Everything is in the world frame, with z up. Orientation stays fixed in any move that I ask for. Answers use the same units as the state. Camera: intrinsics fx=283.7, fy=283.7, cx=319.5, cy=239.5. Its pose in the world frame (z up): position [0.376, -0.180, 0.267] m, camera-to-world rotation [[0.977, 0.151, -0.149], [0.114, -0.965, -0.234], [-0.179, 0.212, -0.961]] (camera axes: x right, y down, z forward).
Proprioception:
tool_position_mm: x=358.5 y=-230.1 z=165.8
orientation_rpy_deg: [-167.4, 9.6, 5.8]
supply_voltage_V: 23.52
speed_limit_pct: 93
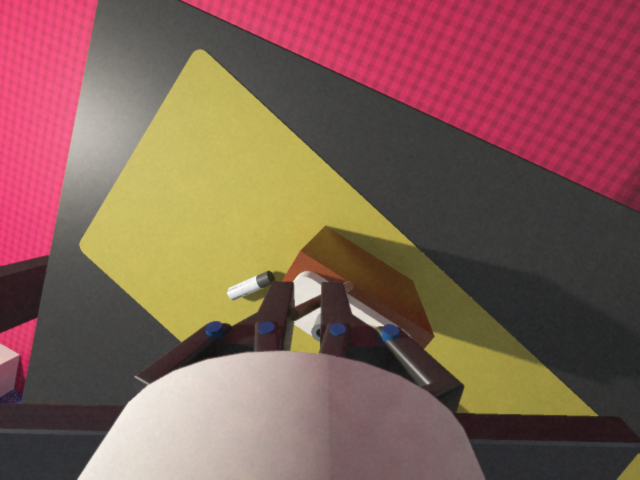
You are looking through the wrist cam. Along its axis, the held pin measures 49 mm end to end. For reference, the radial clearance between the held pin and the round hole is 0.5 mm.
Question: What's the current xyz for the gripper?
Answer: x=358.5 y=-230.1 z=165.8
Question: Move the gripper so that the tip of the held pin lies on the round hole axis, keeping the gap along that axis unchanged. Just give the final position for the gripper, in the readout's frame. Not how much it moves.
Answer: x=346.4 y=-264.8 z=165.8
